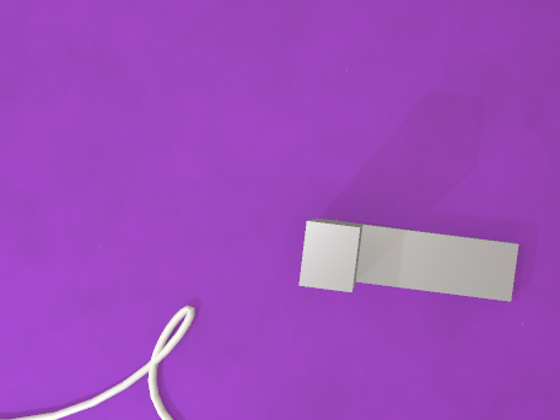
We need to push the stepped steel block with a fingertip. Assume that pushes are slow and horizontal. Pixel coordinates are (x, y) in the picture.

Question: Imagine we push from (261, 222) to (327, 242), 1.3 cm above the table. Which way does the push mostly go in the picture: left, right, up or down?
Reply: right

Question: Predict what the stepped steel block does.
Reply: It slides along with almost no turn.
